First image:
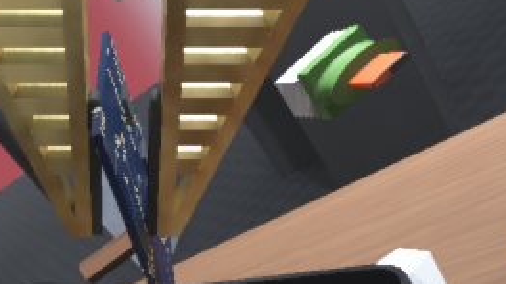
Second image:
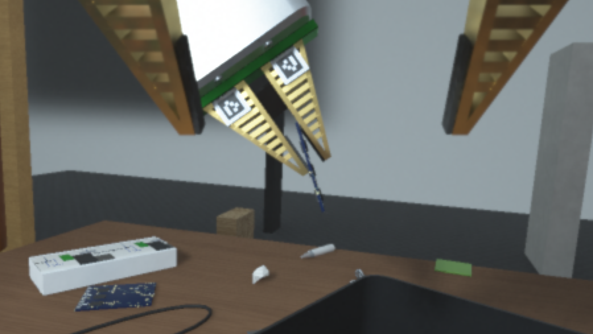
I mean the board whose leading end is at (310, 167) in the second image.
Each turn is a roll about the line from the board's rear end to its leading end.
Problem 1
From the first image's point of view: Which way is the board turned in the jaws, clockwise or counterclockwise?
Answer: Counterclockwise
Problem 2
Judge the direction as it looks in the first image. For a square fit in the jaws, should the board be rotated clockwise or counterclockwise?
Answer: Clockwise
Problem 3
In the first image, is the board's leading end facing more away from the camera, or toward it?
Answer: Away
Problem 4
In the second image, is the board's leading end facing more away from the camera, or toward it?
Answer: Toward
